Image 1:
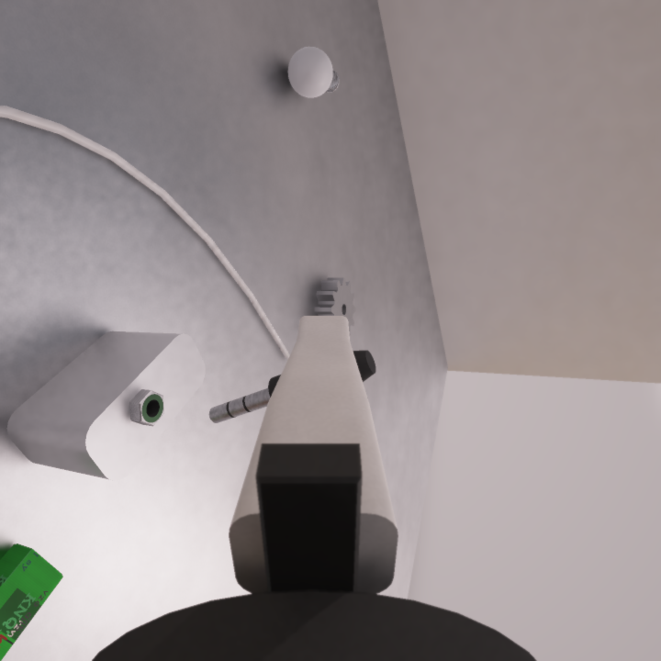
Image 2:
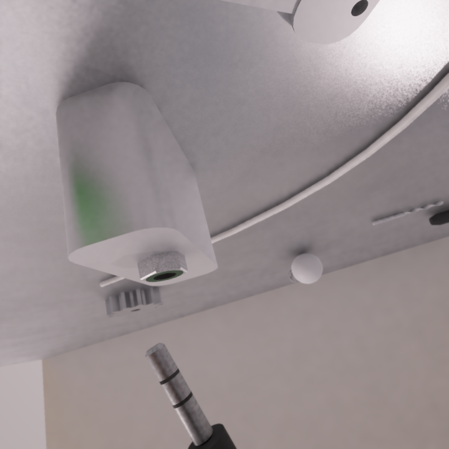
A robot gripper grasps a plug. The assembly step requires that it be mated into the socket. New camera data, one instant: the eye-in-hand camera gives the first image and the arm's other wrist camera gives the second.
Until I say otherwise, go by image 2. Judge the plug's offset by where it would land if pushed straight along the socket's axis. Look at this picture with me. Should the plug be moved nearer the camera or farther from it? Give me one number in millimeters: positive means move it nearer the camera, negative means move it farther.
+12 mm

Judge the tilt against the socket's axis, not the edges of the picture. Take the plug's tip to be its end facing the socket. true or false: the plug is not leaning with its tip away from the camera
true

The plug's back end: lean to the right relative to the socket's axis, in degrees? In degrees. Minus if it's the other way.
+19

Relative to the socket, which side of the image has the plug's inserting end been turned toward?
Left
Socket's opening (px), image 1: (152, 408)
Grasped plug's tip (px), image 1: (212, 415)
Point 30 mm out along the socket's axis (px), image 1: (217, 416)
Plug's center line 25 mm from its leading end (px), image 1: (266, 397)
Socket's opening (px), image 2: (164, 276)
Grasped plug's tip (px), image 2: (153, 347)
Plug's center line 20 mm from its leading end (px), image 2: (187, 408)
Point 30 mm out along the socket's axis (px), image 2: (186, 389)
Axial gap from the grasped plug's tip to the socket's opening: 18 mm
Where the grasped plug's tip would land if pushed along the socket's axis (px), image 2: (143, 289)
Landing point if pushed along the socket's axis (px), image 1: (177, 411)

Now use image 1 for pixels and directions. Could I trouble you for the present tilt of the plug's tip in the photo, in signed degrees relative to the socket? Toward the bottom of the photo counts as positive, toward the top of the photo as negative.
+21°

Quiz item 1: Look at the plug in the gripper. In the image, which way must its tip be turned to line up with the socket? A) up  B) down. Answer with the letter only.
A
